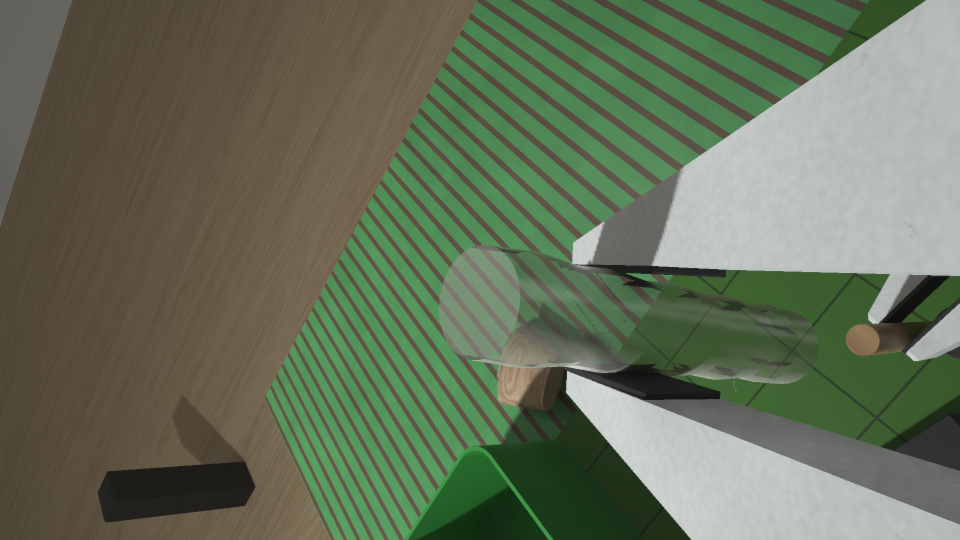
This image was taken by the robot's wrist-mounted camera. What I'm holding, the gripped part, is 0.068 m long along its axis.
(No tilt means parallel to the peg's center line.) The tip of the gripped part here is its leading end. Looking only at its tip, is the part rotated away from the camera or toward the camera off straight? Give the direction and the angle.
Away from the camera, 4°

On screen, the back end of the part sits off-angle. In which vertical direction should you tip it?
Down

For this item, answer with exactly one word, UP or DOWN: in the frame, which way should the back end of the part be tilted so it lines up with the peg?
DOWN

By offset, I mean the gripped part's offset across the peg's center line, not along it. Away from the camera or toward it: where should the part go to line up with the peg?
Toward it

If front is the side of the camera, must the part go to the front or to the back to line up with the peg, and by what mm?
To the front, 1 mm.

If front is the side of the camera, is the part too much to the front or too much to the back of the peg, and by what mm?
Too much to the back, 1 mm.
